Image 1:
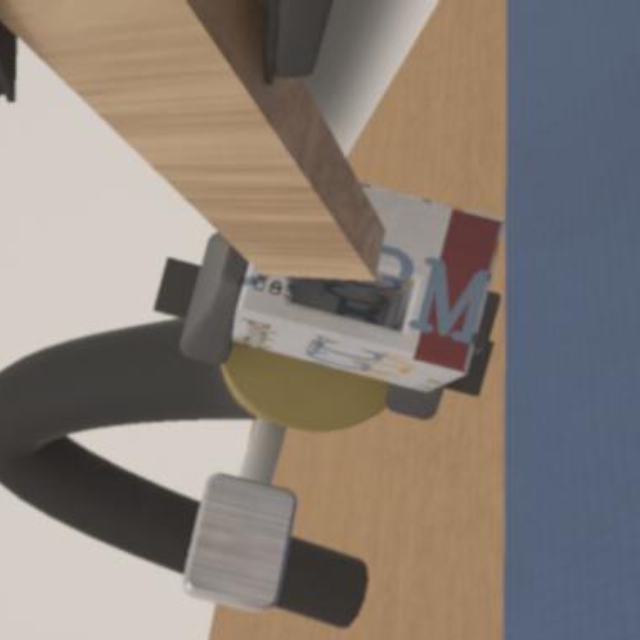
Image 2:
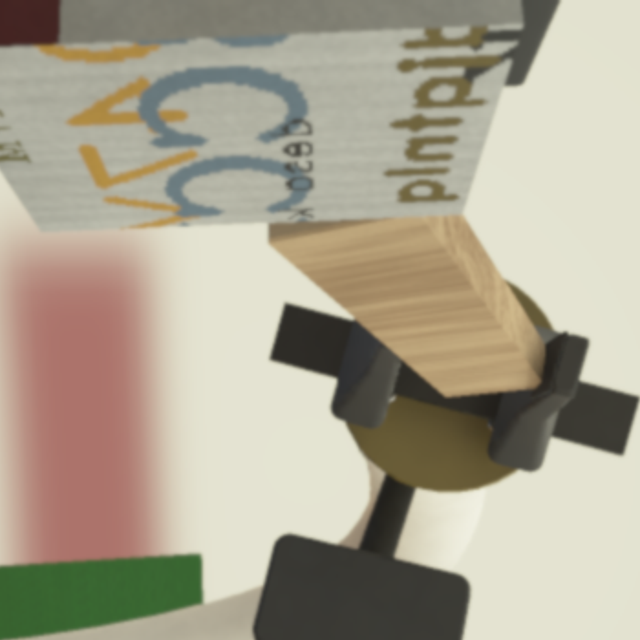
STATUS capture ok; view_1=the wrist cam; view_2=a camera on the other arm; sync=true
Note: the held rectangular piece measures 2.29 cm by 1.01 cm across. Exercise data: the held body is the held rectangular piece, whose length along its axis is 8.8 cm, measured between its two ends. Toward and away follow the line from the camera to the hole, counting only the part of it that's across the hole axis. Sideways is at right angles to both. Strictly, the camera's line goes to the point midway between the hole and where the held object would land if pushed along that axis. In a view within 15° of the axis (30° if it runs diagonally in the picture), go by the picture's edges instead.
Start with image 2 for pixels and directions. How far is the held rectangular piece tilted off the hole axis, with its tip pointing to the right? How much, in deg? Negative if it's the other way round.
-25.0
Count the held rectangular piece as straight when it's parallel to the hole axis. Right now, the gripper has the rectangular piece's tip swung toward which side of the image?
Left
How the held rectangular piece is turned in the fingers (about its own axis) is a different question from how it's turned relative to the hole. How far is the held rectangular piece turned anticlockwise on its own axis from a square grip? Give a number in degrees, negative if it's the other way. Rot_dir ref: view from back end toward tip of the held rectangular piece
-16.2
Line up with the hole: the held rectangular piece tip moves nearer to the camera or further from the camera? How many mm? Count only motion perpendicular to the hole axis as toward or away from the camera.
nearer, 1.4 mm
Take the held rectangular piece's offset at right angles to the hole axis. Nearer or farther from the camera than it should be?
farther
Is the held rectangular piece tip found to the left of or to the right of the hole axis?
right
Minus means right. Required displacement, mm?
9.0 mm
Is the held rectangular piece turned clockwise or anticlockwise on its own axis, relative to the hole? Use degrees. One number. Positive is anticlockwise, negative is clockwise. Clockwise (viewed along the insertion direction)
+3.9
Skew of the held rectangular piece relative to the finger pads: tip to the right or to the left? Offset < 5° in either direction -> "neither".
left
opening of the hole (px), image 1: [353, 290]
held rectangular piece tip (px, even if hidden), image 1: [322, 253]
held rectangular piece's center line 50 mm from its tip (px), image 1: [218, 120]
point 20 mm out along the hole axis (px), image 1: [372, 263]
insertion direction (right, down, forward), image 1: [0.04, 0.08, 1.00]
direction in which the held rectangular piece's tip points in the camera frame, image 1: [0.45, 0.18, 0.88]
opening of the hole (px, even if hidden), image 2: [268, 146]
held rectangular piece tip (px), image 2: [339, 193]
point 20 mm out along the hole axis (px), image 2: [277, 225]
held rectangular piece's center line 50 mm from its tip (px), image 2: [445, 315]
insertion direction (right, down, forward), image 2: [-0.02, -0.22, -0.98]
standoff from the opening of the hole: 14.1 mm
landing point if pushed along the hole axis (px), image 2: [341, 133]
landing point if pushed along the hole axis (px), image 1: [313, 273]
